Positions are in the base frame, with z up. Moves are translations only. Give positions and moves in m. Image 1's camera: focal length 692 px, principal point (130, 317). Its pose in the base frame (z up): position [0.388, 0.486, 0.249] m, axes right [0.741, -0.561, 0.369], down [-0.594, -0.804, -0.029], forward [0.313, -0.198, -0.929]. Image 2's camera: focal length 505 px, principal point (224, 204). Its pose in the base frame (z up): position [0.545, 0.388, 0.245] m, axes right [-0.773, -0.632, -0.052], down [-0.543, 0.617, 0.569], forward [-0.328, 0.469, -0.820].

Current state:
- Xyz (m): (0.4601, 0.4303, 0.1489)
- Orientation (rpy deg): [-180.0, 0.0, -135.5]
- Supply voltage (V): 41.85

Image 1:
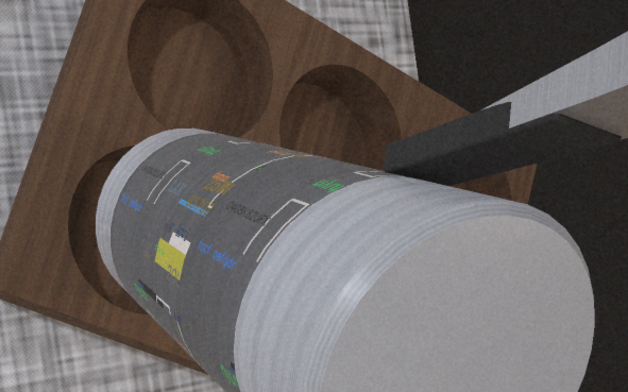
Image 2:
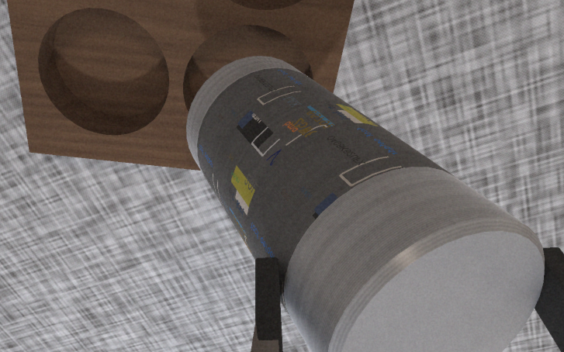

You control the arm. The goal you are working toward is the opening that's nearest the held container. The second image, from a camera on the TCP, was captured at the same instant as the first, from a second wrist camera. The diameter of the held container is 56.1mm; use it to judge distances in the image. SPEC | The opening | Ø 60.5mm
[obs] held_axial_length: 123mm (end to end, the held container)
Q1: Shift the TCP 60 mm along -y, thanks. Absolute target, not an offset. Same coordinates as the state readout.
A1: (0.4601, 0.3703, 0.1489)
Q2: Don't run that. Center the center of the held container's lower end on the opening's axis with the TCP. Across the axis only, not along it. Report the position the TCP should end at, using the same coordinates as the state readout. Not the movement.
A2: (0.4622, 0.4298, 0.1489)
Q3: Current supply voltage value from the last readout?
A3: 41.85 V
